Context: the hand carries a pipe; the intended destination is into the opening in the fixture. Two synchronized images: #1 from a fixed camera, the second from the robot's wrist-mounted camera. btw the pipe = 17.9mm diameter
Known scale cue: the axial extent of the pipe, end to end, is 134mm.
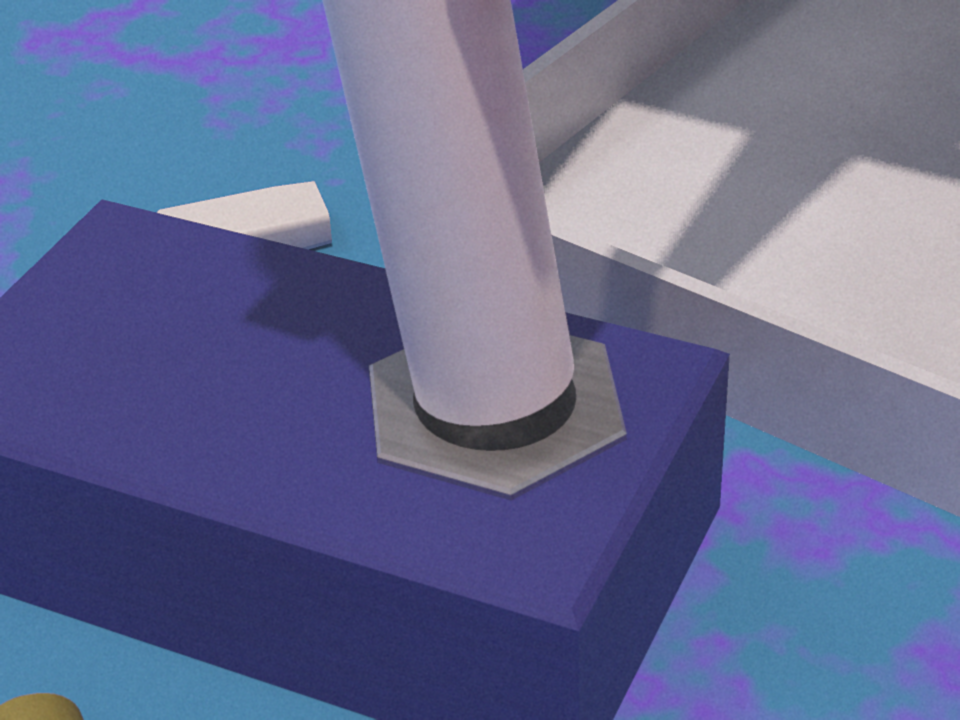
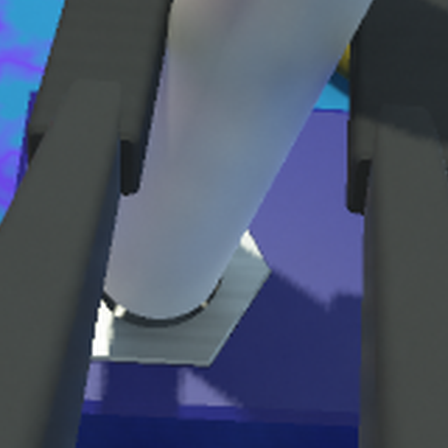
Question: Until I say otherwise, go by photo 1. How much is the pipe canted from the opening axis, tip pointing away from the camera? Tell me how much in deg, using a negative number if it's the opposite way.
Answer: -4.6
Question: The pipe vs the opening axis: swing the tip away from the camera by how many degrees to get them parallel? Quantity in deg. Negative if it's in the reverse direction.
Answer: 4.6
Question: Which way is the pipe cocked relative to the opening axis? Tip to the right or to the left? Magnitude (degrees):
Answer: right, 7.7°
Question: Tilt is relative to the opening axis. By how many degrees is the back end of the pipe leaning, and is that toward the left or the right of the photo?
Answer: 7.7°, toward the left.
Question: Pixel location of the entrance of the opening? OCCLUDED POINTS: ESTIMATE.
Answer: (494, 396)
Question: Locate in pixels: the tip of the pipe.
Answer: (493, 375)
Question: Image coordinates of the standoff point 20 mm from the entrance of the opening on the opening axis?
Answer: (489, 250)
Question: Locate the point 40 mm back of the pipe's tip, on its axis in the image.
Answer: (426, 49)
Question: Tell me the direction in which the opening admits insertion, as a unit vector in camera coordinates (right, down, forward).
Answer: [0.04, 0.77, 0.63]
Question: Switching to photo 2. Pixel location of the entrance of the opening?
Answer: (157, 262)
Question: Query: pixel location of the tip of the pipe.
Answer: (157, 253)
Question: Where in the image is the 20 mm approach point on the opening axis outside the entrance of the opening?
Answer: (160, 196)
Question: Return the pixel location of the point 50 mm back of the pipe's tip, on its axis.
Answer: (238, 71)
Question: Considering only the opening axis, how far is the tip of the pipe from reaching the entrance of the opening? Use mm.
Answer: 3 mm
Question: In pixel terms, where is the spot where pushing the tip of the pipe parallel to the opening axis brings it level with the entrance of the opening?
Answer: (157, 262)
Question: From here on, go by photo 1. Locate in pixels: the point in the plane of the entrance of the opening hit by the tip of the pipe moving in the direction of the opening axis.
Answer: (494, 396)
